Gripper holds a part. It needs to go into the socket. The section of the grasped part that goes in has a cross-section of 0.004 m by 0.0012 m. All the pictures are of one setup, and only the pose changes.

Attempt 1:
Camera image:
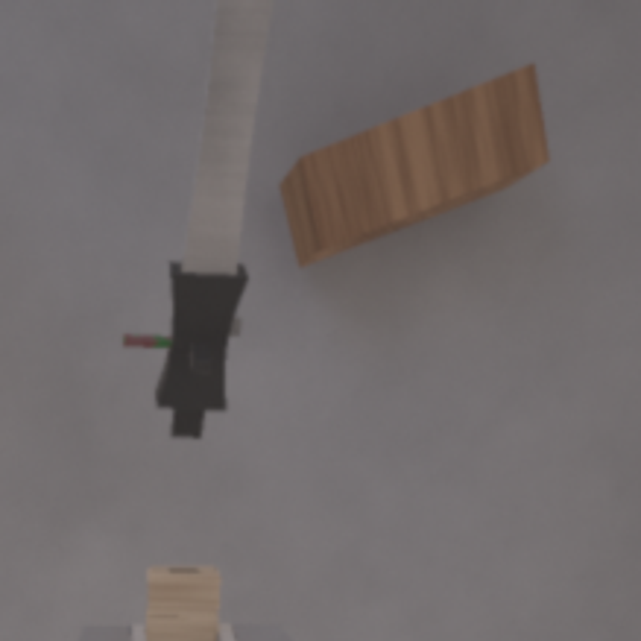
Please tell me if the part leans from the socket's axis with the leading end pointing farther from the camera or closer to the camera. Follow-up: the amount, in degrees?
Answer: Farther, 21°
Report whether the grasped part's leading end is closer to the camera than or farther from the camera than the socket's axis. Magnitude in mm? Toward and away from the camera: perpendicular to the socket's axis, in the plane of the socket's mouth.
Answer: Farther, 1 mm
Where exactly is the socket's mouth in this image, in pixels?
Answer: (183, 570)

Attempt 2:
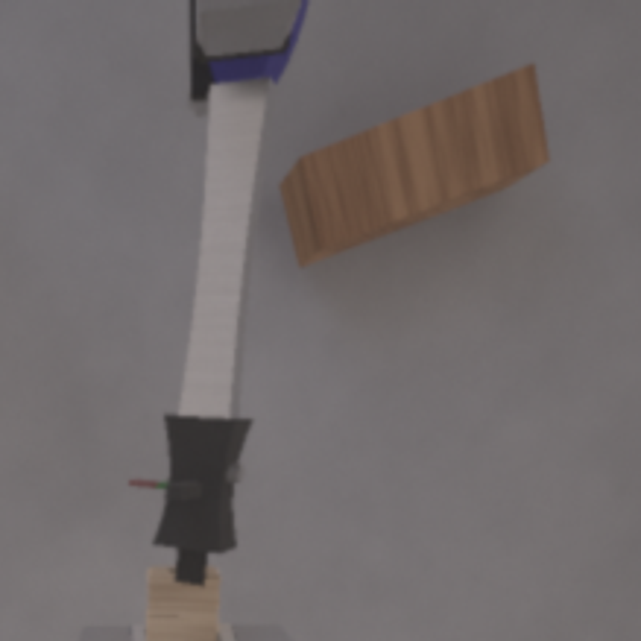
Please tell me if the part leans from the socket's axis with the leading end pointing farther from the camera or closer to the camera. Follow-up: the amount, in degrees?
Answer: 0°
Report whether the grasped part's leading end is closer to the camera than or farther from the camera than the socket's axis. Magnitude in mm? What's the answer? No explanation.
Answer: Closer, 10 mm
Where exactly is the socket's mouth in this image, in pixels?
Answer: (183, 570)

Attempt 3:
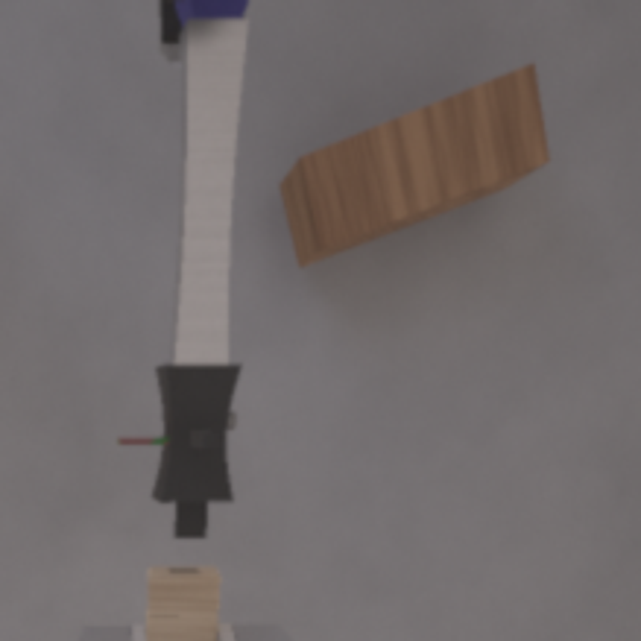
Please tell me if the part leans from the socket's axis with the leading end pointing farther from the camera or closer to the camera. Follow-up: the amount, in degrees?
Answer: 0°
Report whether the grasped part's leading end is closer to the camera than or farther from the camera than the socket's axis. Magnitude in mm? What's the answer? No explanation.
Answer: Closer, 9 mm
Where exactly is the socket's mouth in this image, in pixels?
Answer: (183, 570)

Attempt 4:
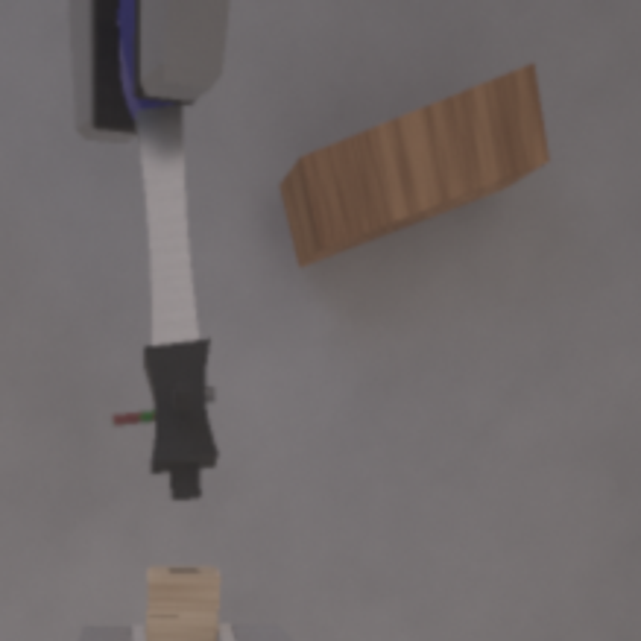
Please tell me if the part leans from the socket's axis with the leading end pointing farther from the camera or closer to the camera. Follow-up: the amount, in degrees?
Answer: Closer, 20°
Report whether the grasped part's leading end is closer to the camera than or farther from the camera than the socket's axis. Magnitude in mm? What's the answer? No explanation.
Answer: Farther, 1 mm
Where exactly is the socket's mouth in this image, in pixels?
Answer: (183, 570)

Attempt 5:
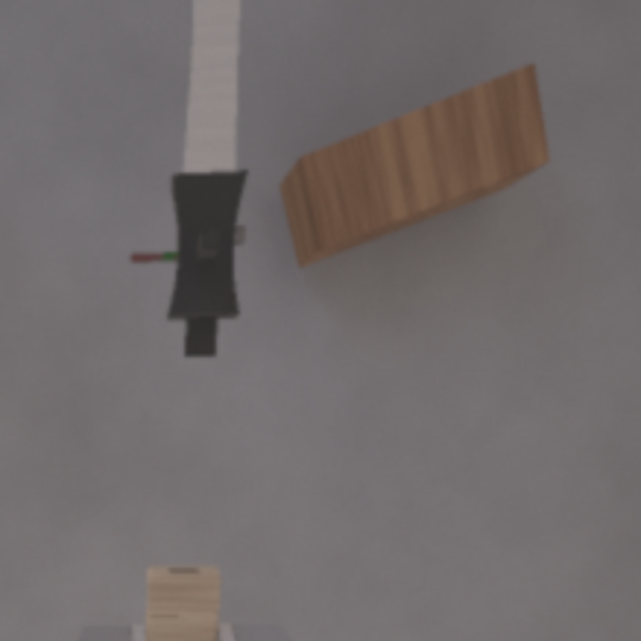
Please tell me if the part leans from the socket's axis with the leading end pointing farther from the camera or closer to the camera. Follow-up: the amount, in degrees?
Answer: 0°
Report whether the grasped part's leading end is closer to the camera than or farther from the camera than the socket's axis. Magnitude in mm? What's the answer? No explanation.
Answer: Farther, 3 mm
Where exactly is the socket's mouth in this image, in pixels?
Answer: (183, 570)

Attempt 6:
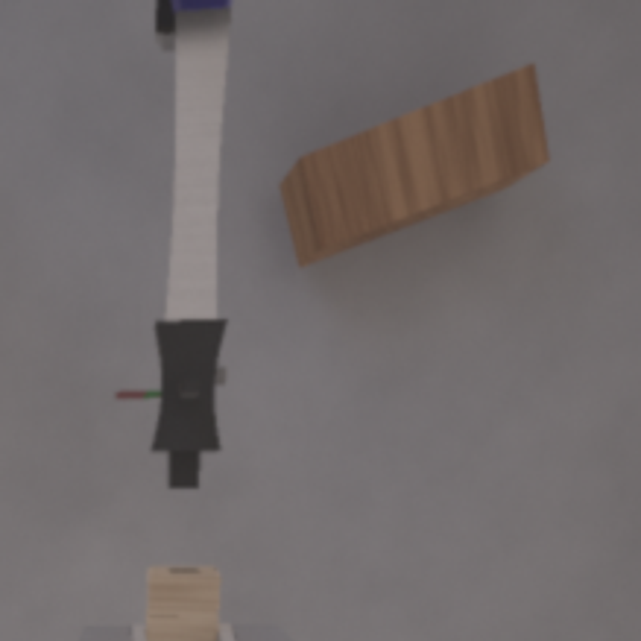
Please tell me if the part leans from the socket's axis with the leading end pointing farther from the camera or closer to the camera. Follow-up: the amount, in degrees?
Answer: Closer, 4°
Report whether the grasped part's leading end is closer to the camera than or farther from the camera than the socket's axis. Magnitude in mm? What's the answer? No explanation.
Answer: Closer, 1 mm
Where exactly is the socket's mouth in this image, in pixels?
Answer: (183, 570)

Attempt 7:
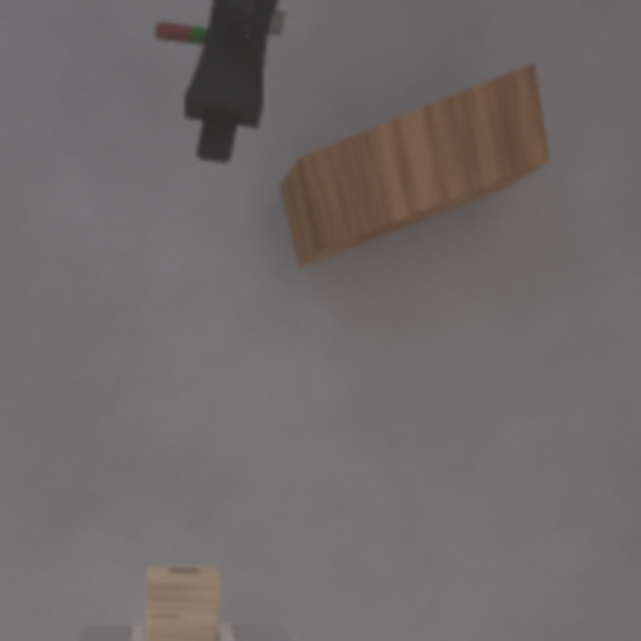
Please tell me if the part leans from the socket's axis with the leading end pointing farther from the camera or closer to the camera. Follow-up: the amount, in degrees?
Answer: Closer, 3°
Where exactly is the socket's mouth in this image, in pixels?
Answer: (183, 570)

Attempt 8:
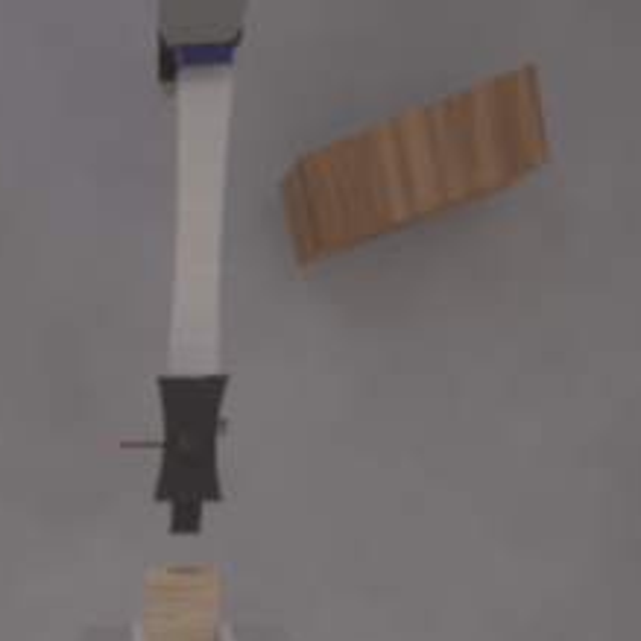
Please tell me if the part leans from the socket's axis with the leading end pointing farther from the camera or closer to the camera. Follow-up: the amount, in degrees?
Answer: 0°
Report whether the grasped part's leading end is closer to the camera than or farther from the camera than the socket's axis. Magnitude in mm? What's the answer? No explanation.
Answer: 0 mm
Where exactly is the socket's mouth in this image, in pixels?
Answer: (183, 570)
